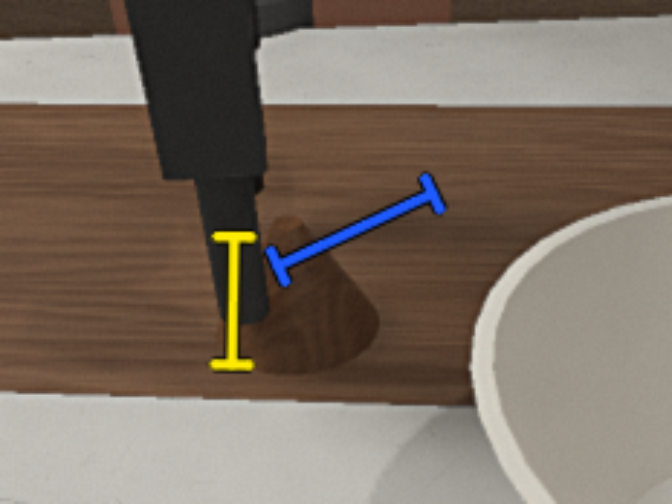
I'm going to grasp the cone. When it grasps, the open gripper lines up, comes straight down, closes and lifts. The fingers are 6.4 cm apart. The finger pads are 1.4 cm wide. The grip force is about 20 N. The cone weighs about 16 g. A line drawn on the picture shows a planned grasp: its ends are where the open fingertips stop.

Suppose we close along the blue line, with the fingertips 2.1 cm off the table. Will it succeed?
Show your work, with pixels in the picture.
Open fingertips: (277, 266) and (432, 193)
Way in: a finger hits the cone at (274, 227).
Answer: No
